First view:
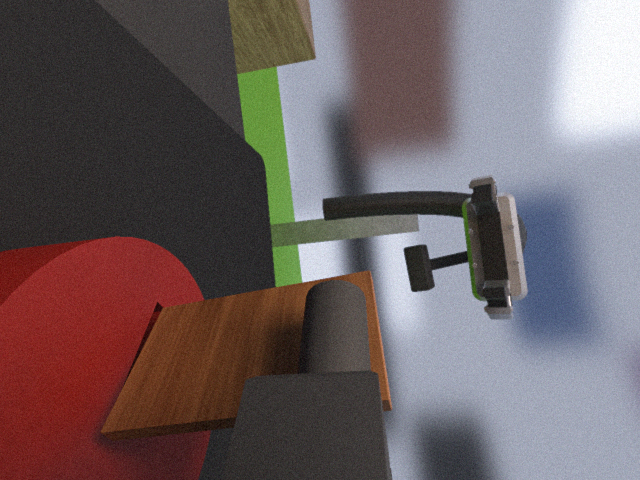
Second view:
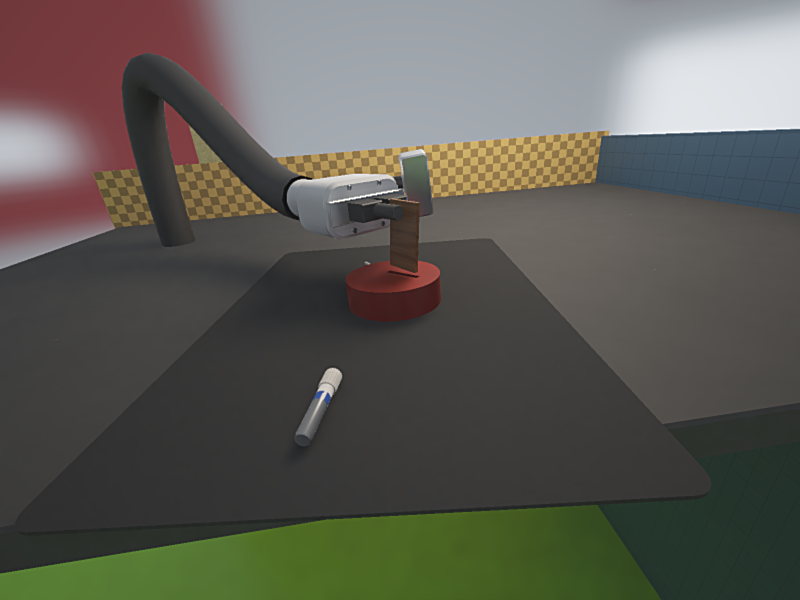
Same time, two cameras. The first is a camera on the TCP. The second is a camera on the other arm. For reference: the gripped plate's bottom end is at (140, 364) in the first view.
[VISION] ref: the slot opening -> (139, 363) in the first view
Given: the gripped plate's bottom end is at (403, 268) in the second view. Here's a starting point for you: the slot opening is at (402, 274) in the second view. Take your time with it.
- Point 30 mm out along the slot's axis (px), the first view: (249, 357)
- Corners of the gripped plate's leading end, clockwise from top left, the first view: (162, 307), (170, 316), (111, 441), (99, 432)
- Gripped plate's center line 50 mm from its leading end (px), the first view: (339, 334)
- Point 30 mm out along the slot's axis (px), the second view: (400, 241)
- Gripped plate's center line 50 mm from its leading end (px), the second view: (404, 211)
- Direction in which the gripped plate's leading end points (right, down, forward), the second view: [-0.01, 0.92, 0.39]
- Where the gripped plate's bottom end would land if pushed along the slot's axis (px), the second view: (403, 272)
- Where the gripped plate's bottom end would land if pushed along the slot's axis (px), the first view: (127, 365)

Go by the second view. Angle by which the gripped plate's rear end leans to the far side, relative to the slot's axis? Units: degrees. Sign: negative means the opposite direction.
2

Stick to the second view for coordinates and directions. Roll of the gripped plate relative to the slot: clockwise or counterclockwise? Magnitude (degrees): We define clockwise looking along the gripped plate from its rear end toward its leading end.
Clockwise, 10 degrees

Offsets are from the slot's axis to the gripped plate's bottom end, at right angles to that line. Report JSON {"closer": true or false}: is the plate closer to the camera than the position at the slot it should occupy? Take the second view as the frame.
{"closer": false}

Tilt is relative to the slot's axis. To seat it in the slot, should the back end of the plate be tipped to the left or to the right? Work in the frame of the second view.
left

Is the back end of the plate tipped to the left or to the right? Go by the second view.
right

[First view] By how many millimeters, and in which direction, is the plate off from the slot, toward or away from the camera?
4.4 mm toward the camera

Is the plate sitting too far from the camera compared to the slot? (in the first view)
No
